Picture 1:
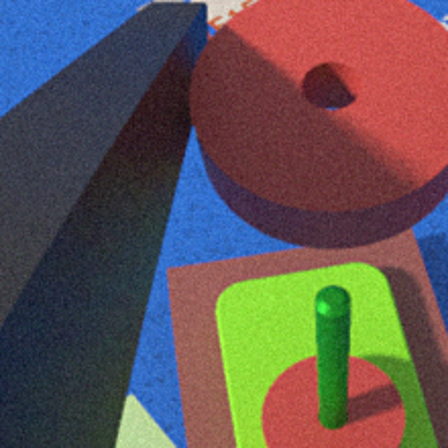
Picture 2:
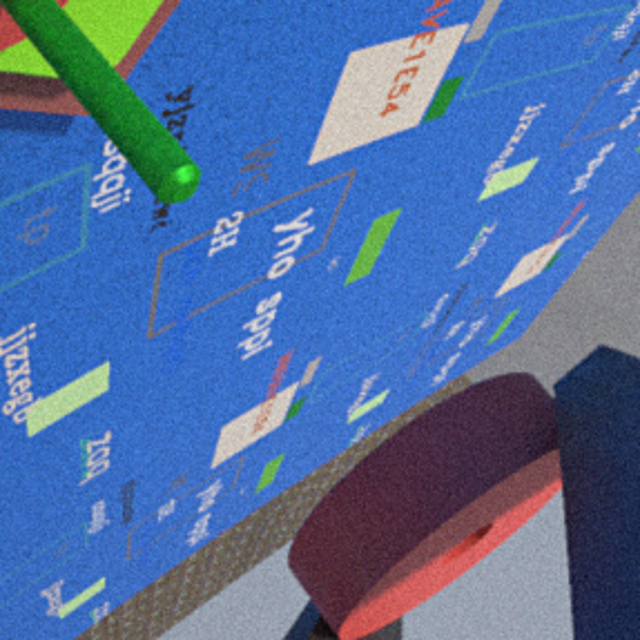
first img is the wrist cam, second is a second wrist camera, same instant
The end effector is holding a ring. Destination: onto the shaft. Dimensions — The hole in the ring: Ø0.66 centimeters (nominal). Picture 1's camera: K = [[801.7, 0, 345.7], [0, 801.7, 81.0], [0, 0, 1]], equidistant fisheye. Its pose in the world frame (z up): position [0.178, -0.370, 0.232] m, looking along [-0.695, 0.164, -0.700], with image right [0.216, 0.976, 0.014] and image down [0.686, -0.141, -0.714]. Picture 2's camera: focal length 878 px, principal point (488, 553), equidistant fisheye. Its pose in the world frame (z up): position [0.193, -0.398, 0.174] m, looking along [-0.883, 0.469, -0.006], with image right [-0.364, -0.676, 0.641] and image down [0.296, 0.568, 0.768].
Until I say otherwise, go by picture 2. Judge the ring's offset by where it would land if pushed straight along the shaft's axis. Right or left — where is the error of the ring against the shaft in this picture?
Left
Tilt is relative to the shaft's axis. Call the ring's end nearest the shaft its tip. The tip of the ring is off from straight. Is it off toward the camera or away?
away
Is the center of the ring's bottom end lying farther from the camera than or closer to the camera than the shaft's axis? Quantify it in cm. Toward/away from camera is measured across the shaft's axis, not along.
Closer, 0.26 cm
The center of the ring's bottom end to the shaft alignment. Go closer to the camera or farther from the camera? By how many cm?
Farther, 0.26 cm
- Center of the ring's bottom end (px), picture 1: (332, 131)
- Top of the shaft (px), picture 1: (333, 297)
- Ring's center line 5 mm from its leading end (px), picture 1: (332, 105)
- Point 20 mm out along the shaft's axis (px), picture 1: (333, 225)
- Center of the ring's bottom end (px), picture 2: (414, 475)
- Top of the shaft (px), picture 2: (185, 191)
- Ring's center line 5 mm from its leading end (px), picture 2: (444, 514)
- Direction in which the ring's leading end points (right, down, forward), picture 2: [-0.61, -0.78, 0.14]
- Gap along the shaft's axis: 4.30 cm
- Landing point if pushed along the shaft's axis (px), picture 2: (173, 186)
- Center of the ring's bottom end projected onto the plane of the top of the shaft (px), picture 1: (332, 311)
